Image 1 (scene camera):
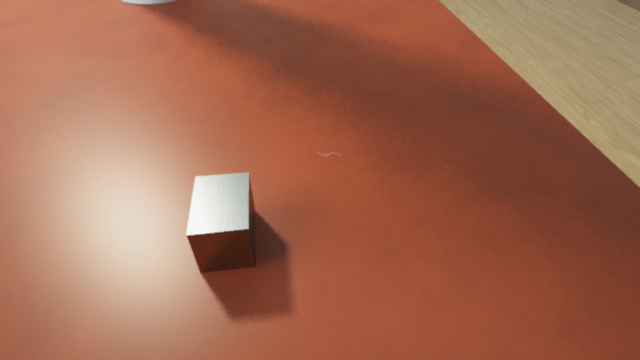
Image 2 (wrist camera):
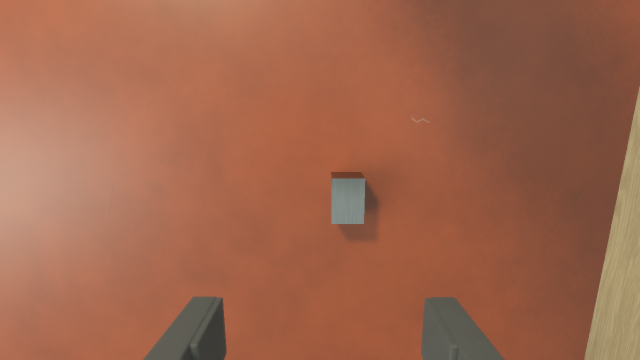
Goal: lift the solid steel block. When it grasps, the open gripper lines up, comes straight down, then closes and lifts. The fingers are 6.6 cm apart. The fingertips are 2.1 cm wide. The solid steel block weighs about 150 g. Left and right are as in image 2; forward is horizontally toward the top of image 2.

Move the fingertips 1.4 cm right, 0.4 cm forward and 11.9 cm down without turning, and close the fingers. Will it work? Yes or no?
No

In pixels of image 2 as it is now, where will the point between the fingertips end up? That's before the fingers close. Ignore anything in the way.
[343, 209]

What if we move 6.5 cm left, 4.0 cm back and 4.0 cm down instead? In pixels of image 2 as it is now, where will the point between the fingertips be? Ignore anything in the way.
[188, 346]

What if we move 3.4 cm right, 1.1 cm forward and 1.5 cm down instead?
[414, 273]
